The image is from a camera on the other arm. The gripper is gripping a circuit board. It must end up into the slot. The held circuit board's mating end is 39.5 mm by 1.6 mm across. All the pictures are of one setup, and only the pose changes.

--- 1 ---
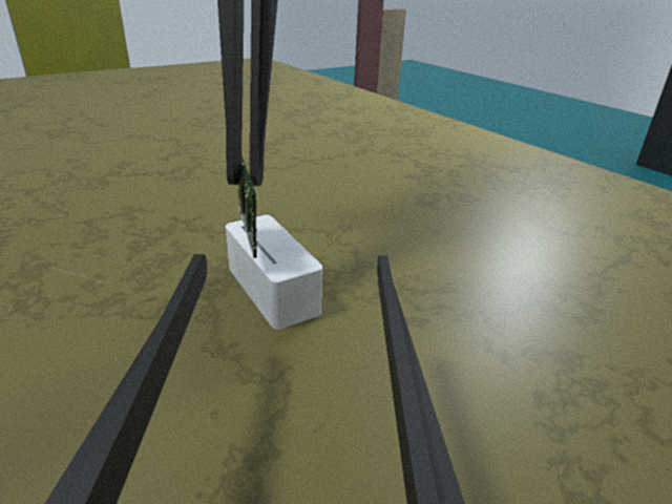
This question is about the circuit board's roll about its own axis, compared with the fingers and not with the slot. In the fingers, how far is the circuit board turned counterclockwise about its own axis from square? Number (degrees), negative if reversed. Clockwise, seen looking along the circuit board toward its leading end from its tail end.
26.3
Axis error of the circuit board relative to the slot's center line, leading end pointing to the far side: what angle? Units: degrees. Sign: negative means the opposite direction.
5.7
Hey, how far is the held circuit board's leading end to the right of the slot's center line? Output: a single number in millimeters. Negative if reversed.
-4
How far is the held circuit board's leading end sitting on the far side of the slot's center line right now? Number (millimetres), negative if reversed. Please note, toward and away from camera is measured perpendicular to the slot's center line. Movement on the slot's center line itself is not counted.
-7
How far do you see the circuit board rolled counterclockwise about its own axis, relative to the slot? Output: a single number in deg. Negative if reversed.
-12.9
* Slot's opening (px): (257,243)

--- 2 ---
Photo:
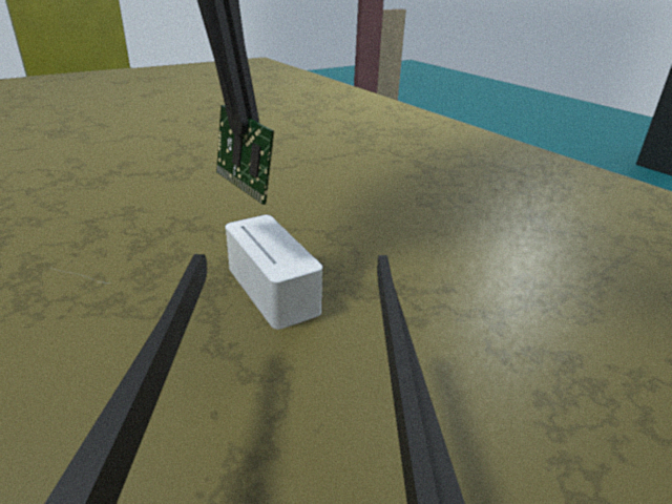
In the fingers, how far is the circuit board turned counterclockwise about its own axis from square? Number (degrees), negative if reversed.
-0.1
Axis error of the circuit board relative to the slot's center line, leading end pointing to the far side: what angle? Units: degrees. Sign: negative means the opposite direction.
-2.7
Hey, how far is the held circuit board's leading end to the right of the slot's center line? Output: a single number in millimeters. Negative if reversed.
-6
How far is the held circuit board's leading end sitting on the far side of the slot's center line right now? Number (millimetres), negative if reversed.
-1
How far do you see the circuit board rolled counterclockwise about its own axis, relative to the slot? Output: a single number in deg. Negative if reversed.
8.9
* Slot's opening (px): (257,243)

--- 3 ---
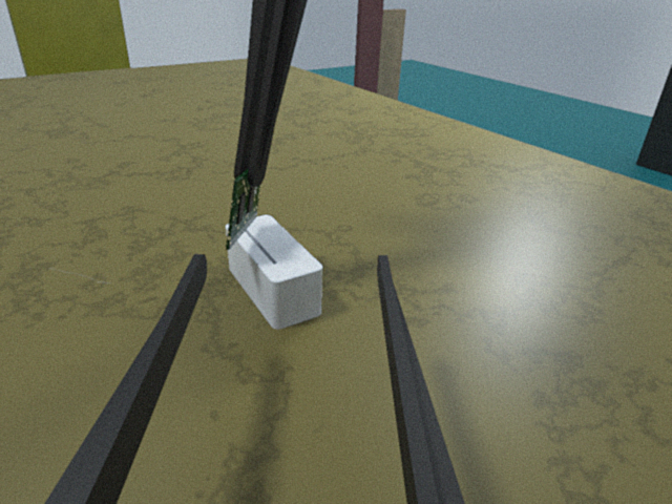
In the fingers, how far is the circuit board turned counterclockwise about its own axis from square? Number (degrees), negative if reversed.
13.1
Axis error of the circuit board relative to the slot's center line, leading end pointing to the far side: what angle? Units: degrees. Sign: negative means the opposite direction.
-3.7
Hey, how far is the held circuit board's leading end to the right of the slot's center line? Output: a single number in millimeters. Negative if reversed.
-7
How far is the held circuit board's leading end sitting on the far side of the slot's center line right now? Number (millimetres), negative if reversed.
-2
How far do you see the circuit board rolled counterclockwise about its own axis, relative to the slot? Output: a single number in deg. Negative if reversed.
-39.9
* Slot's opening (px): (257,243)

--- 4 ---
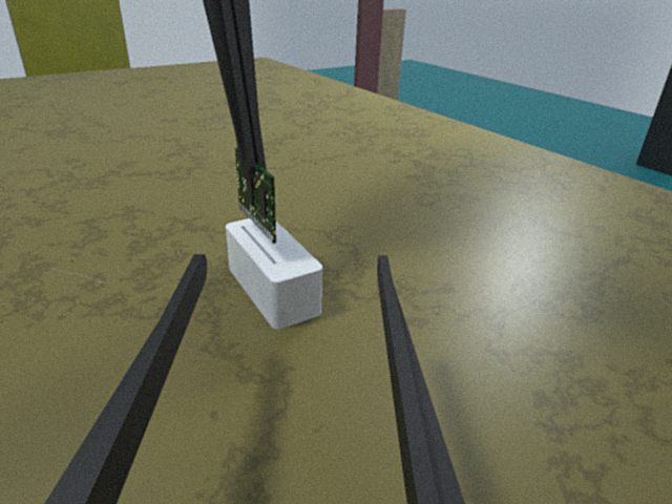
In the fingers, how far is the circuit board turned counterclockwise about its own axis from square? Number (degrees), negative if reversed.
0.0
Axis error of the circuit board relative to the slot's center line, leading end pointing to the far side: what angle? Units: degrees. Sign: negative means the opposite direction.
0.0
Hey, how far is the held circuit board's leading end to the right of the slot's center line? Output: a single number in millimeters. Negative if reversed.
0
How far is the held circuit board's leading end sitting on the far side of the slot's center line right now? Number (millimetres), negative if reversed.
0
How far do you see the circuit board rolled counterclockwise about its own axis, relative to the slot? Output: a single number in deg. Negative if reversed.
0.0
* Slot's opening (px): (257,243)

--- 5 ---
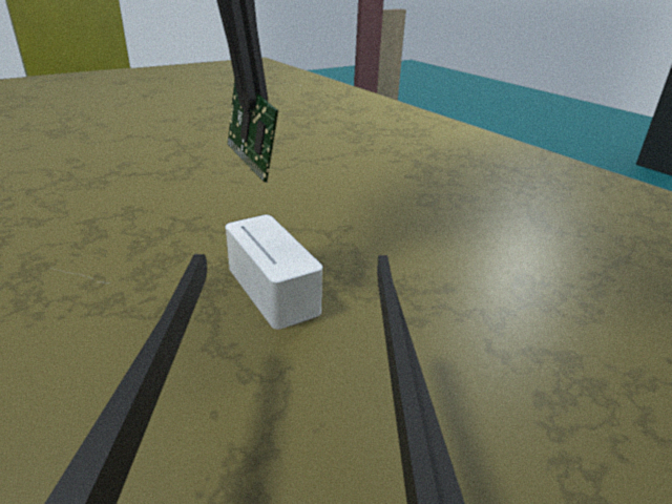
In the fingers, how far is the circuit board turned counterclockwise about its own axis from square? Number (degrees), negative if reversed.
-2.7
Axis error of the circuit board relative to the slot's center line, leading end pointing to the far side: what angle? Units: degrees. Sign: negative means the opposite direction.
2.6
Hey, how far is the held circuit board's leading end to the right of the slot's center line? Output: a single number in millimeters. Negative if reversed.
-3
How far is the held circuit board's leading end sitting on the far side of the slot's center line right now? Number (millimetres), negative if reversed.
7
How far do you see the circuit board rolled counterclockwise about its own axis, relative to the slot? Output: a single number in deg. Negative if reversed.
2.1
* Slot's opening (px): (257,243)

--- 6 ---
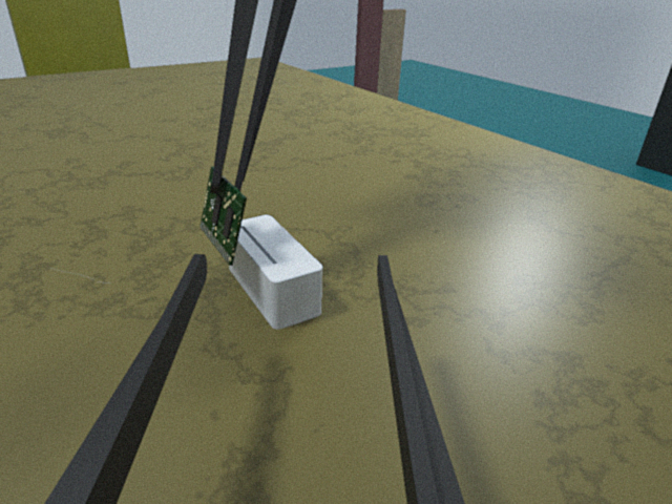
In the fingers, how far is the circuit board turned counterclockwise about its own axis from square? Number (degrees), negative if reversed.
26.5
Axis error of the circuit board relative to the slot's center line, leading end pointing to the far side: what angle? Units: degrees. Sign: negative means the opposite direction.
-5.9
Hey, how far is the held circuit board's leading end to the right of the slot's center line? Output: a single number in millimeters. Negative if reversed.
-19
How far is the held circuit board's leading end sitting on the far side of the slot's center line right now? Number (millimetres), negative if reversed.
-4
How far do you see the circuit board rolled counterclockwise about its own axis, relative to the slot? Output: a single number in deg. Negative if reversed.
0.3
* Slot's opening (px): (257,243)

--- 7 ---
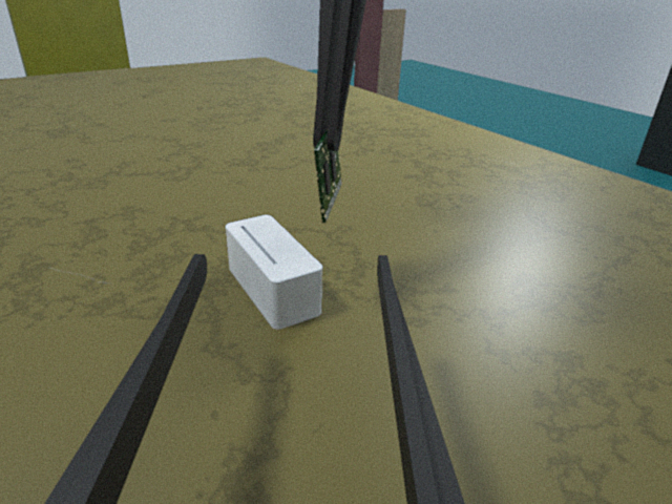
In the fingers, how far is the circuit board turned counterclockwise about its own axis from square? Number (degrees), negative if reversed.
7.4
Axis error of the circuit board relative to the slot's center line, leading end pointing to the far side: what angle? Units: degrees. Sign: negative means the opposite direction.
-0.9
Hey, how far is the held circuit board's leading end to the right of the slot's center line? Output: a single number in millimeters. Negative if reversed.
34
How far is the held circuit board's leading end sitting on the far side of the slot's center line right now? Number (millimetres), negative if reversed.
-8
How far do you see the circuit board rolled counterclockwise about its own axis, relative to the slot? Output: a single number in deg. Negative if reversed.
-41.0
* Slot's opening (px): (257,243)

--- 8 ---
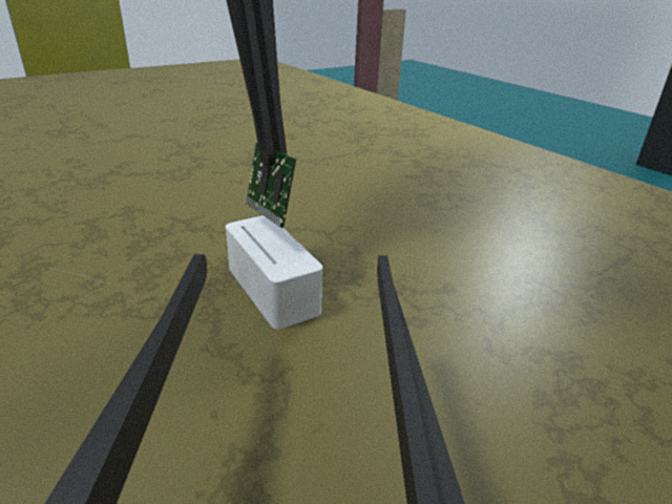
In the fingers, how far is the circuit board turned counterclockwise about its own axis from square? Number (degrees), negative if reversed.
1.0
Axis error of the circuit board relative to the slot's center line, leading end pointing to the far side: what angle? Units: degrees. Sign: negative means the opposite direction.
-12.7
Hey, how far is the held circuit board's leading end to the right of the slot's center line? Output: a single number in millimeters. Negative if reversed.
3
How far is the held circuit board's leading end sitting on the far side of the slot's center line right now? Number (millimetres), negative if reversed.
7
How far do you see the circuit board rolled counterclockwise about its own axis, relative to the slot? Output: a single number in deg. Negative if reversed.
0.0
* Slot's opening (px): (257,243)
